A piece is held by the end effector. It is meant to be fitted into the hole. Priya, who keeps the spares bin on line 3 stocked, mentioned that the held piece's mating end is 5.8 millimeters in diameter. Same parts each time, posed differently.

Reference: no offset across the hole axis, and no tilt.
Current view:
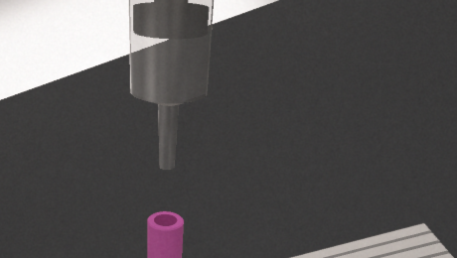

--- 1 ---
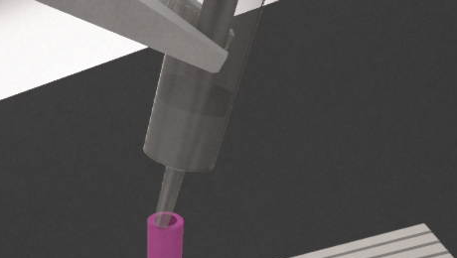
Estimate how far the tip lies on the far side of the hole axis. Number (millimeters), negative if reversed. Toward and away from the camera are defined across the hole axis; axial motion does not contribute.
-5
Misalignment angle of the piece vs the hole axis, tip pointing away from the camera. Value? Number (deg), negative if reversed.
-6
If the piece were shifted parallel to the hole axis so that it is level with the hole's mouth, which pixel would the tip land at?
[160, 228]

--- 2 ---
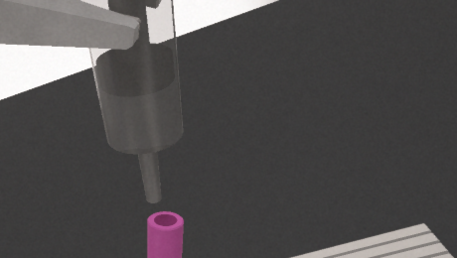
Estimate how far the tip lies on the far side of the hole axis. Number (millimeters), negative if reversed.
-3
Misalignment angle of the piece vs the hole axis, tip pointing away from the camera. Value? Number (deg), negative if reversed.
8
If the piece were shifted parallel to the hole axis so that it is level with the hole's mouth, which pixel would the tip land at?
[153, 224]

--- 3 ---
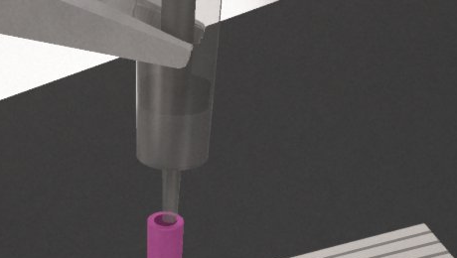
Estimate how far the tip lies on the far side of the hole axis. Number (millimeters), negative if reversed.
-1
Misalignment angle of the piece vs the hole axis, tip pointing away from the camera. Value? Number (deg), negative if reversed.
1
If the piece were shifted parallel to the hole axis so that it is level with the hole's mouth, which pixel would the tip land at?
[169, 221]

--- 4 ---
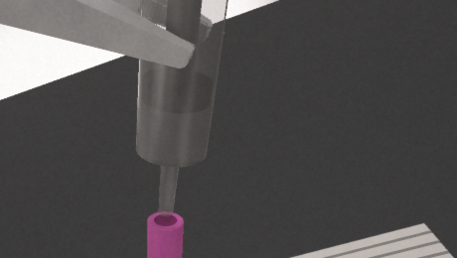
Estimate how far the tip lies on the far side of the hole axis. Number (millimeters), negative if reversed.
2
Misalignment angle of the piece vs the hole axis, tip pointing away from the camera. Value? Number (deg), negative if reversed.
3
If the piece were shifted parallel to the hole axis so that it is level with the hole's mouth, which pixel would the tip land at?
[165, 216]

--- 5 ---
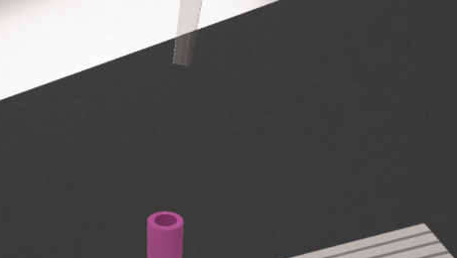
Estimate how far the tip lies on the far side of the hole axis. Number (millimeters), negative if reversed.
-1
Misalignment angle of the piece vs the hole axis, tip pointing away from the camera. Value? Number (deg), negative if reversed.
-14
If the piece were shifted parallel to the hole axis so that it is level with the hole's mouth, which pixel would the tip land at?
[175, 221]

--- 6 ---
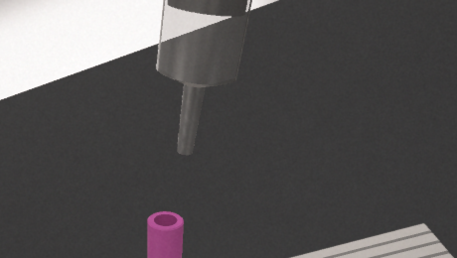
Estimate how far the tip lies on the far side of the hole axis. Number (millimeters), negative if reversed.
-3
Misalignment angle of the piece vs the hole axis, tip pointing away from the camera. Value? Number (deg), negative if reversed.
1
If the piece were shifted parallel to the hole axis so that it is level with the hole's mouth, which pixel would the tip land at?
[181, 225]
